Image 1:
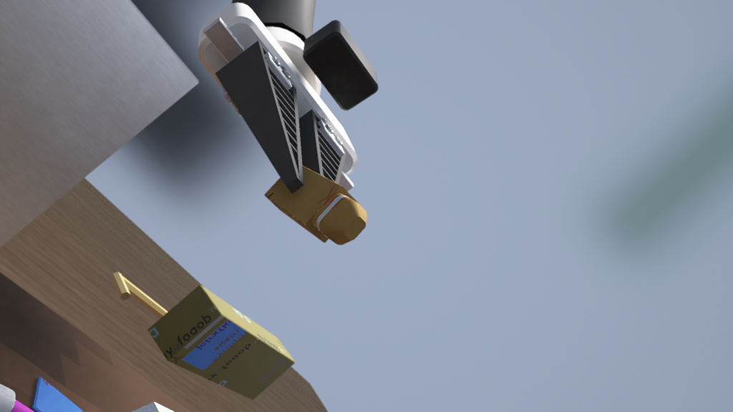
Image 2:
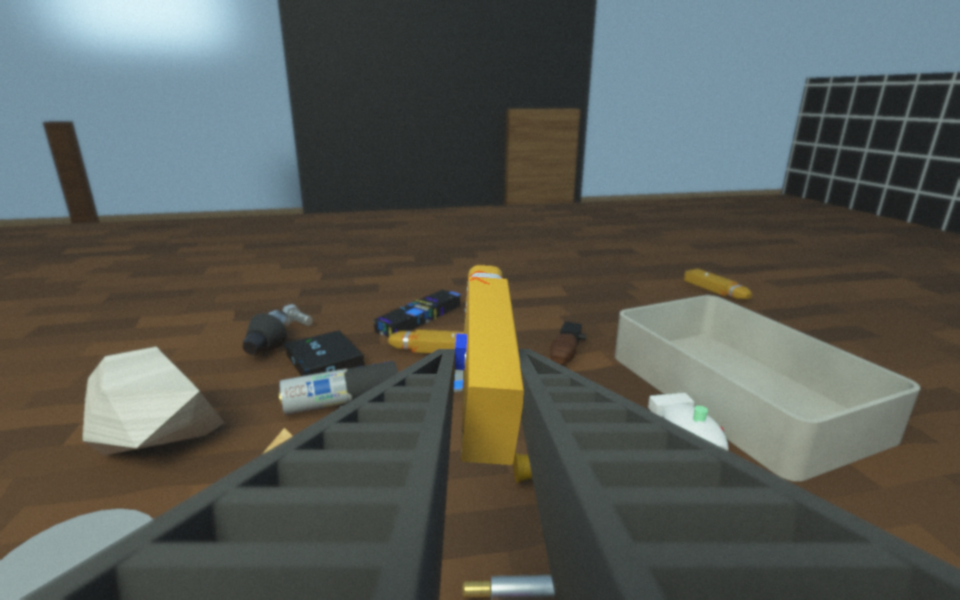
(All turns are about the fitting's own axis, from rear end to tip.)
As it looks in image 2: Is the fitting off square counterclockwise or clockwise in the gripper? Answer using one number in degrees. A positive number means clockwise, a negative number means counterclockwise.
5
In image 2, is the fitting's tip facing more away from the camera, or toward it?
away
